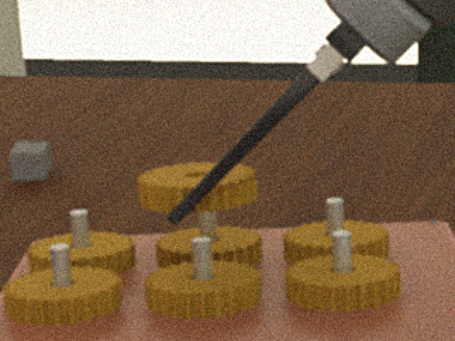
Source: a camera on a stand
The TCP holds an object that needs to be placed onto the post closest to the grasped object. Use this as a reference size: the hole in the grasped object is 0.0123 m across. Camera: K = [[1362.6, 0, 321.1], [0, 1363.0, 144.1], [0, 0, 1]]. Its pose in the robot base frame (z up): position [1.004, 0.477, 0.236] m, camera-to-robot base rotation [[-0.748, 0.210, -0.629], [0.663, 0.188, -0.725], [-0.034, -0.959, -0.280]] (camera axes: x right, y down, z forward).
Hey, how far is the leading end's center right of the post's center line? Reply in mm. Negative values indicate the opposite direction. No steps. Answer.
0.0

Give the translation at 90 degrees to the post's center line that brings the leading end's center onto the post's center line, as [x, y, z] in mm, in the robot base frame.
[0.0, 0.0, 0.0]

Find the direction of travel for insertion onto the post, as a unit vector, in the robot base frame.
[0.05, 0.07, -1.00]

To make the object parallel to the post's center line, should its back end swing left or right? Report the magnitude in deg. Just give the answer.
0 degrees

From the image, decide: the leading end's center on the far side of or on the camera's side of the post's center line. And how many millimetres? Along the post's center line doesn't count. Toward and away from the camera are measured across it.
Unclear from this view: probably between 7.0 mm to the camera's side and 5.0 mm to the far side. I'd look again from closer, or from another side.

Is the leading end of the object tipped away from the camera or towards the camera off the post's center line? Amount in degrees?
0 degrees
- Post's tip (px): (200, 239)
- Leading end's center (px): (198, 199)
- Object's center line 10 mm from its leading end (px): (197, 179)
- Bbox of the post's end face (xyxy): [192, 237, 209, 241]
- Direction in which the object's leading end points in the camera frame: [0.04, 0.98, 0.20]
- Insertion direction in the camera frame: [0.04, 0.98, 0.20]
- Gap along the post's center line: 20.2 mm
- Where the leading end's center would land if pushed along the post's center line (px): (200, 239)
